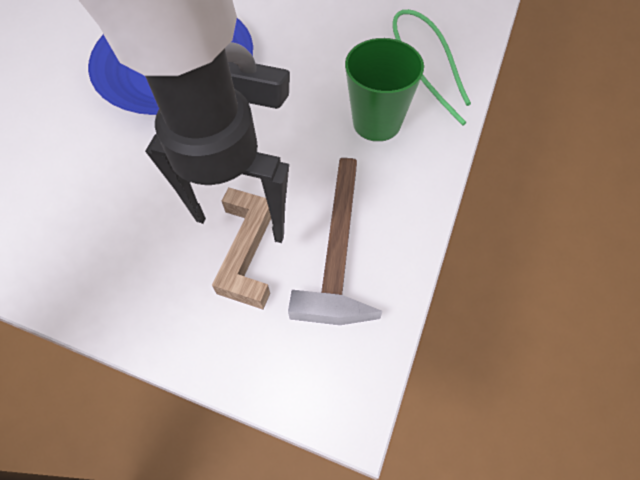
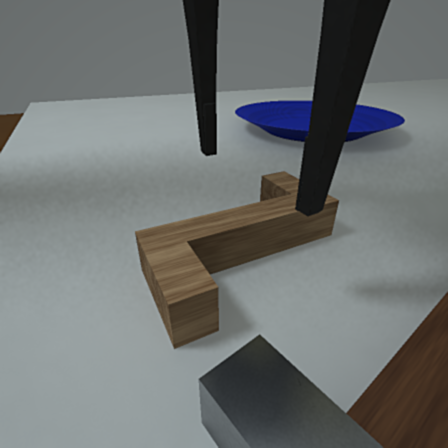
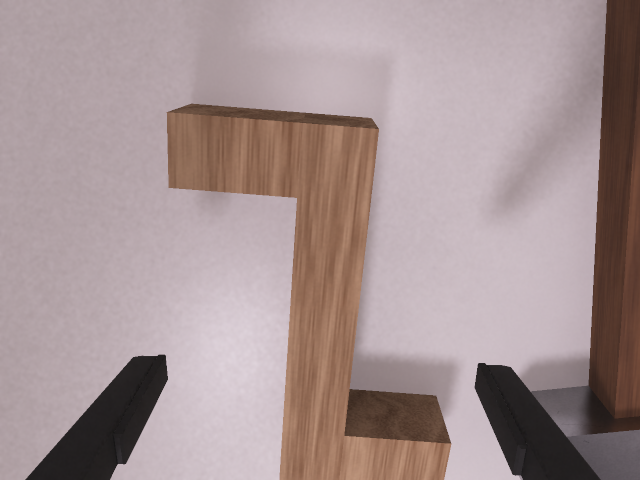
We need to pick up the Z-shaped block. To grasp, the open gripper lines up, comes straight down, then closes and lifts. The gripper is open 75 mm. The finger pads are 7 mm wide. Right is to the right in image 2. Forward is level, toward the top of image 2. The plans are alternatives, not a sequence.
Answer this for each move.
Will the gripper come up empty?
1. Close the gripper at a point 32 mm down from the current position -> No.
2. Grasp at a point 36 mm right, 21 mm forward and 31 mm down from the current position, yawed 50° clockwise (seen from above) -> Yes.
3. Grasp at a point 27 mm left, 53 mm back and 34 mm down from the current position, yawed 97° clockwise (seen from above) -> No.
